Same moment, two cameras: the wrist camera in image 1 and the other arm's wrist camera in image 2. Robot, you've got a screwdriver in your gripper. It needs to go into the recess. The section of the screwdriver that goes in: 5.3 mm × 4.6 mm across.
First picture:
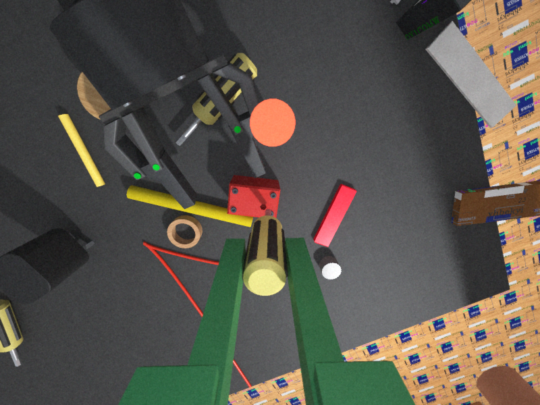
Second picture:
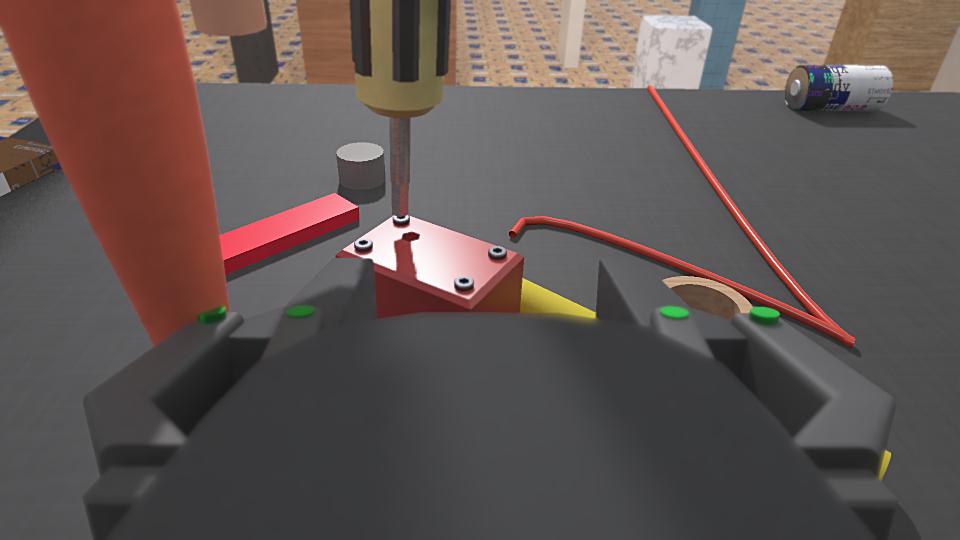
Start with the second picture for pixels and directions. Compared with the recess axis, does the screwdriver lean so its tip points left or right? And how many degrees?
Left, 3 degrees
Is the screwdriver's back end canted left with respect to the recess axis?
No
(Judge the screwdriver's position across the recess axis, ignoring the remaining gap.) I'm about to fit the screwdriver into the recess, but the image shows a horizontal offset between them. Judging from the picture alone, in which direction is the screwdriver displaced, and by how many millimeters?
Left, 3 mm.
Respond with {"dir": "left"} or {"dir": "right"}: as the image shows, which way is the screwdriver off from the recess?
{"dir": "left"}
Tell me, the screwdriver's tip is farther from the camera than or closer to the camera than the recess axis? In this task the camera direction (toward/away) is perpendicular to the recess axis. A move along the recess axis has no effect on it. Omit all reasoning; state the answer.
Farther
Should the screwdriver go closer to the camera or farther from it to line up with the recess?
Closer
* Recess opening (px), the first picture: (263, 207)
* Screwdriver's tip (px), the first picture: (268, 211)
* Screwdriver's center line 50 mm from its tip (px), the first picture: (266, 240)
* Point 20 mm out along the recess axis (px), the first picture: (263, 215)
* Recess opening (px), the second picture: (410, 236)
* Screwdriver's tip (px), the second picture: (400, 213)
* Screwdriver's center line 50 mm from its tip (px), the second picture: (399, 26)
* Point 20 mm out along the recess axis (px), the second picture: (408, 171)
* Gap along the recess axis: 0.6 cm
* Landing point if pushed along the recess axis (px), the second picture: (401, 230)
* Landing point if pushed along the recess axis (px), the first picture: (268, 208)
